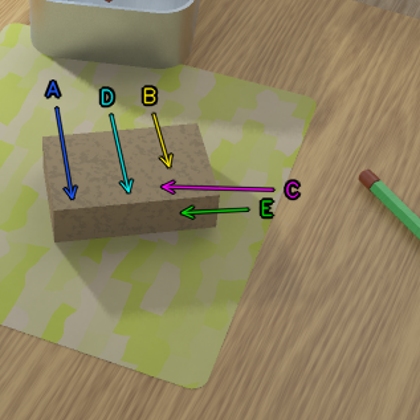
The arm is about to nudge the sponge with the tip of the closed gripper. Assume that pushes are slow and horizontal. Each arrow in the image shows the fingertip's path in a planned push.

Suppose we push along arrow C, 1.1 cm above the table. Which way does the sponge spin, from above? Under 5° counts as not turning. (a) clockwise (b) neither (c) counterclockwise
b
